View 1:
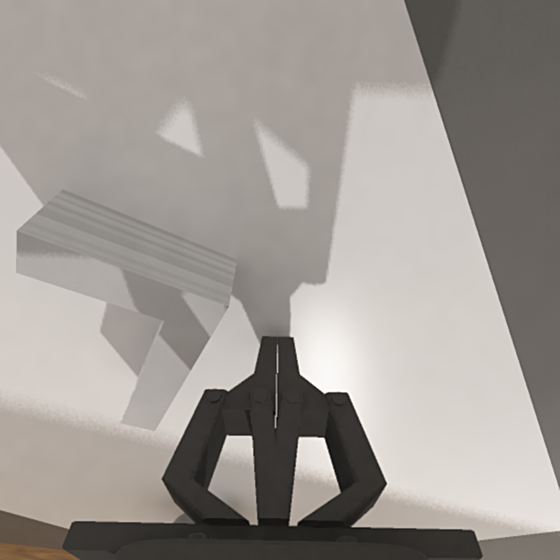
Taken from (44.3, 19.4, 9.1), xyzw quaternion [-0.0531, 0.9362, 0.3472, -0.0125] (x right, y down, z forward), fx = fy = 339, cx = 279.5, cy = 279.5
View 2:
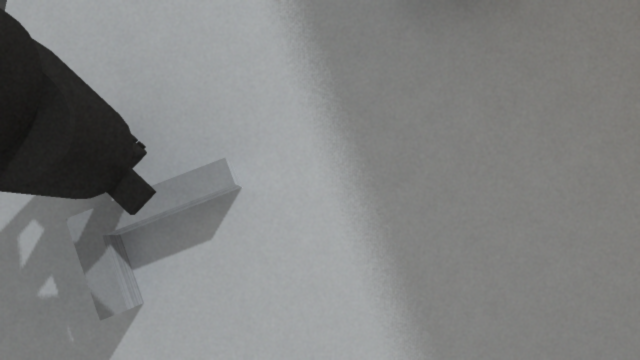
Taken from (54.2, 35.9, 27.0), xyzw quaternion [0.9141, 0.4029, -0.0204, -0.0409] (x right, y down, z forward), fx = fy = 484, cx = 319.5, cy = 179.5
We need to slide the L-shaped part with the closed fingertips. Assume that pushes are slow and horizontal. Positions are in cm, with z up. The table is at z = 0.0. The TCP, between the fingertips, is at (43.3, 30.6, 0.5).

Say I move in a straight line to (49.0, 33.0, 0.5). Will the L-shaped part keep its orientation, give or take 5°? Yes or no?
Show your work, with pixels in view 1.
The push goes from (277, 351) to (144, 375).
In view 1, it goes mostly left.
The center of mass is at (157, 325). Projected to the push's height, it's at (162, 313).
The push's line passes below the center of mass.
Pushing left, below the center of mass, turns it clockwise.
Answer: No

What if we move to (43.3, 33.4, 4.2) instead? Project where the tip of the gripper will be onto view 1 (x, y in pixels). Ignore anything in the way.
(267, 477)
